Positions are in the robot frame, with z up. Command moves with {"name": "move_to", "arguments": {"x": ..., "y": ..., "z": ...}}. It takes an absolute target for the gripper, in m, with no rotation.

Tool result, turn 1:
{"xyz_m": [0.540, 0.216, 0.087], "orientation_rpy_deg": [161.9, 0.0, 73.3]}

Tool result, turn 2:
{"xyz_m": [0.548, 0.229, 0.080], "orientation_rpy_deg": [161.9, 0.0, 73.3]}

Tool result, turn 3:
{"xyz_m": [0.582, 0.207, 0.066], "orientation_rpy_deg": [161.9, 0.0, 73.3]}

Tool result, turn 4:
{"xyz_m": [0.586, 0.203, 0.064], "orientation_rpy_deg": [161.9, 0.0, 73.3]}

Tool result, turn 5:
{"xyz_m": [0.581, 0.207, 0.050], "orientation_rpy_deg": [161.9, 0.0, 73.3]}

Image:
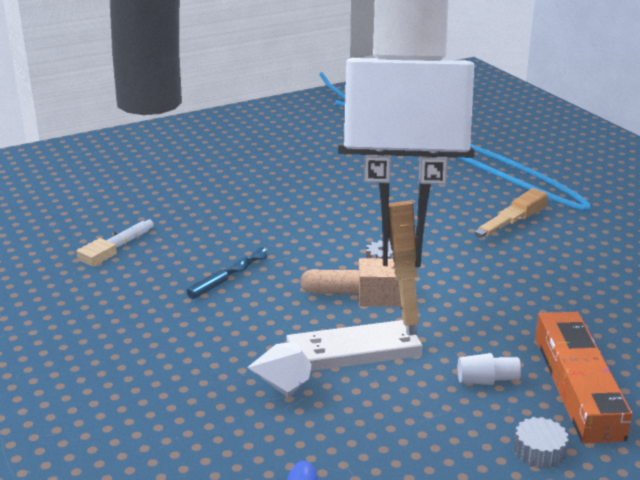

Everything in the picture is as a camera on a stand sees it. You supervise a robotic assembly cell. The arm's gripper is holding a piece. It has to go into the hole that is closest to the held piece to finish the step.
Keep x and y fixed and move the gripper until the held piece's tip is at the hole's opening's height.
{"name": "move_to", "arguments": {"x": 0.581, "y": 0.207, "z": 0.046}}

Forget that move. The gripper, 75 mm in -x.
{"name": "move_to", "arguments": {"x": 0.506, "y": 0.207, "z": 0.050}}
